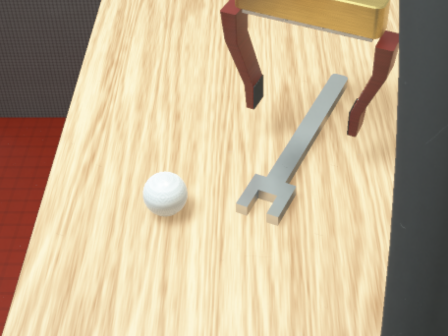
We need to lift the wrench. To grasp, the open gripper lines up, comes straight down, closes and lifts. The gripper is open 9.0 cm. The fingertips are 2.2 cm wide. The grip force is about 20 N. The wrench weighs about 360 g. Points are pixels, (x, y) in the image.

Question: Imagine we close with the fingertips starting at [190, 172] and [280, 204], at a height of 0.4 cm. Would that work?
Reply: No
